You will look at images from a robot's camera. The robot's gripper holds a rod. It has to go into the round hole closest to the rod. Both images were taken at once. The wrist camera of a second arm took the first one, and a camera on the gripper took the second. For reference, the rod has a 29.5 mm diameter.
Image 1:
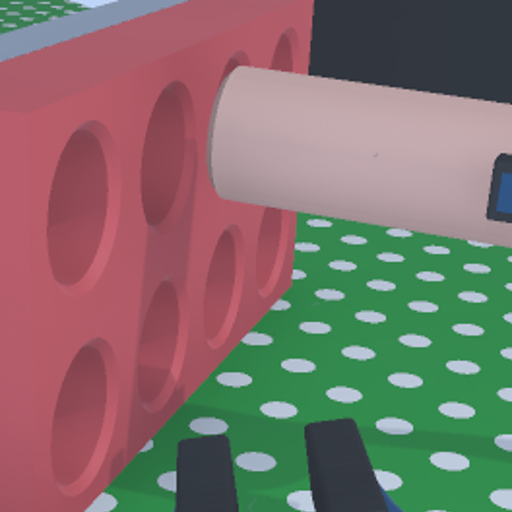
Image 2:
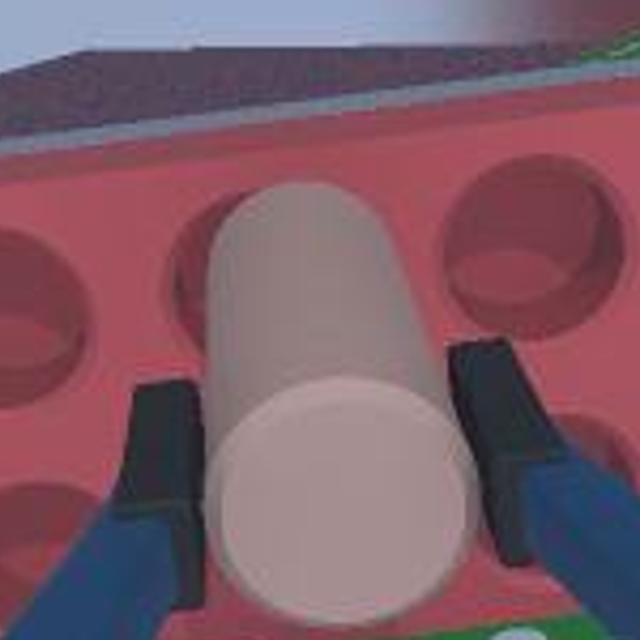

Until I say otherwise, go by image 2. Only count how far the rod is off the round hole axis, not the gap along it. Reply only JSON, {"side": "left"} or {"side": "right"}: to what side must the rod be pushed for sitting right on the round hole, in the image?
{"side": "left"}

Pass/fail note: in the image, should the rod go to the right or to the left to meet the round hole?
To the left

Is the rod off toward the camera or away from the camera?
toward the camera

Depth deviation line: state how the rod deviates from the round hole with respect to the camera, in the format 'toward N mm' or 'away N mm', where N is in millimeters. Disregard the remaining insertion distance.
toward 6 mm
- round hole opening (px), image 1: (169, 159)
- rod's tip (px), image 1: (225, 132)
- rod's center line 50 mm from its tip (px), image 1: (442, 166)
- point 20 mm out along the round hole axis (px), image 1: (253, 171)
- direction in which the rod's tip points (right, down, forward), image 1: [-0.95, -0.21, 0.22]
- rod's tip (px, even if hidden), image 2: (301, 269)
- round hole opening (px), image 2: (265, 292)
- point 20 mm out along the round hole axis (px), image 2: (268, 330)
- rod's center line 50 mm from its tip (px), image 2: (321, 384)
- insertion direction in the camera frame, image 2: [-0.05, -0.36, 0.93]
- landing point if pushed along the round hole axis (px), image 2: (299, 251)
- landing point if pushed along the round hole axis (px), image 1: (180, 125)
